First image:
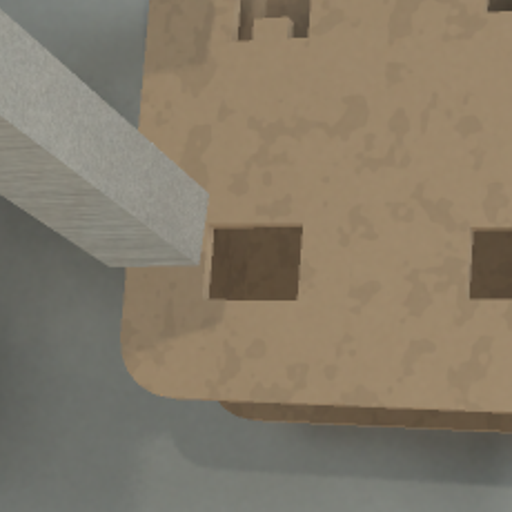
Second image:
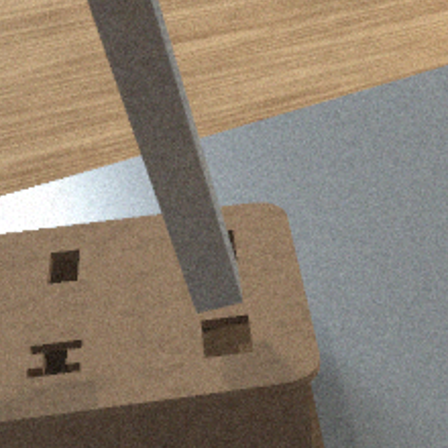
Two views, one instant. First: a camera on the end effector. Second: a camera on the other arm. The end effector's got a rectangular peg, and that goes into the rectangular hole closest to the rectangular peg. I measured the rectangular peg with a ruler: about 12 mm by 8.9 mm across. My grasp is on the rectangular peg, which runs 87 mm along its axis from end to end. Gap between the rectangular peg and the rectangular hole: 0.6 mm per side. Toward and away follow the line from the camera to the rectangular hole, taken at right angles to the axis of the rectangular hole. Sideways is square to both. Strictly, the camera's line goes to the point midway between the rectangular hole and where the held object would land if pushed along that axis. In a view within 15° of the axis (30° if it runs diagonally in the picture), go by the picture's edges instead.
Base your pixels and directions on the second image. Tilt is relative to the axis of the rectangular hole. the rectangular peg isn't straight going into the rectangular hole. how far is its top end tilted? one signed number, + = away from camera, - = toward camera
-4°

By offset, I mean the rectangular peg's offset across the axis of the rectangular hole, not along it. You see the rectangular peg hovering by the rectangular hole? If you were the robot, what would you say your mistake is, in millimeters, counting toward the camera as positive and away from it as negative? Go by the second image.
+6 mm

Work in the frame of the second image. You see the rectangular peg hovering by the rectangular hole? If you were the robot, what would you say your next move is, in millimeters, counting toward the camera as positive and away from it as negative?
-6 mm

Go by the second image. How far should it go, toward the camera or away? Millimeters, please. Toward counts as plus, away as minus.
-6 mm

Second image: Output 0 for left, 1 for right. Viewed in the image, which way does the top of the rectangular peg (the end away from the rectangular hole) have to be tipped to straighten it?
1

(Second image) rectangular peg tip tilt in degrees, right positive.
7
